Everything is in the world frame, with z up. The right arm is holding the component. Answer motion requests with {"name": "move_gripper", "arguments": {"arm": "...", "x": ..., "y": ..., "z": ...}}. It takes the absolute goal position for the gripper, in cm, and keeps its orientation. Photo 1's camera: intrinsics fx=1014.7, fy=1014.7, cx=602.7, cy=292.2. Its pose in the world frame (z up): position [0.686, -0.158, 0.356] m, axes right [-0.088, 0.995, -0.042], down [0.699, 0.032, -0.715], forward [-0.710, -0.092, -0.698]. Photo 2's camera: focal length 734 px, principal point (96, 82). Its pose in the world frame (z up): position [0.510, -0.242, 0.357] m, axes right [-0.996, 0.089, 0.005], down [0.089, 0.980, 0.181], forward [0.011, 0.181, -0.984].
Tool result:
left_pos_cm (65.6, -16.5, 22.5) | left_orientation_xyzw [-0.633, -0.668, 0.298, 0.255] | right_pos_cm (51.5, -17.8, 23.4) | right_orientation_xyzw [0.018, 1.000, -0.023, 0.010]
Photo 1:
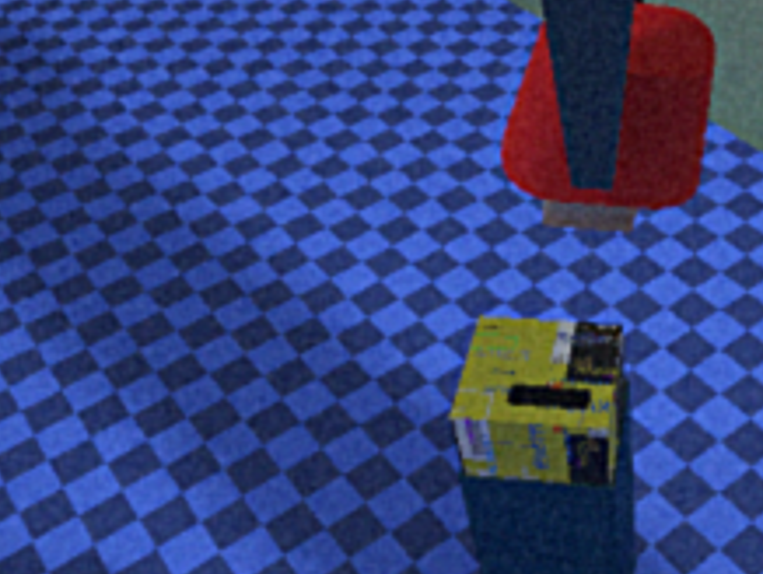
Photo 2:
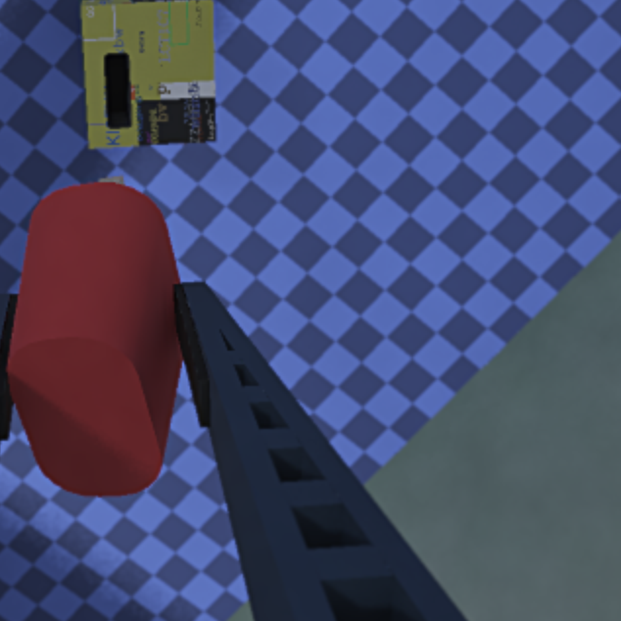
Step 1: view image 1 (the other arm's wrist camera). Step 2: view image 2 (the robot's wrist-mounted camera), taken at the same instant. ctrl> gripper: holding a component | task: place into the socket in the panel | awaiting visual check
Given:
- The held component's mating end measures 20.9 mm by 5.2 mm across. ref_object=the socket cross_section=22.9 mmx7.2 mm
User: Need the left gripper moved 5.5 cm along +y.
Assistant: {"name": "move_gripper", "arguments": {"arm": "left", "x": 65.6, "y": -11.0, "z": 22.5}}
